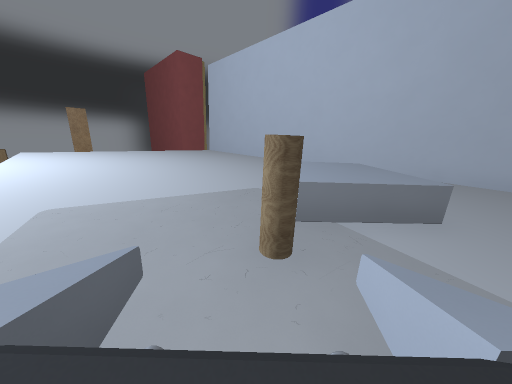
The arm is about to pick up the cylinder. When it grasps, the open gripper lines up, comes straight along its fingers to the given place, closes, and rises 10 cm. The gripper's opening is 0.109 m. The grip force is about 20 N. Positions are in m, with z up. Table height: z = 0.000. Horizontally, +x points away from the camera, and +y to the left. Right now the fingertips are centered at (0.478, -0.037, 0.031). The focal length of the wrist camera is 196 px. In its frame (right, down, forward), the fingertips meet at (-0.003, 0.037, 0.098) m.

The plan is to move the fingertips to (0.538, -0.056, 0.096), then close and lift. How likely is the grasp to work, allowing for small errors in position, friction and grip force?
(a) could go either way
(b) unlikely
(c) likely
a
